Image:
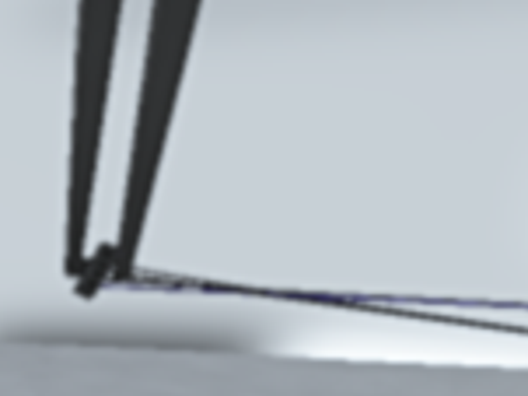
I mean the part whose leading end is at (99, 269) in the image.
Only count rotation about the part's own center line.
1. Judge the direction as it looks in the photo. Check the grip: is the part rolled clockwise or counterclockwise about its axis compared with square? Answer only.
Clockwise
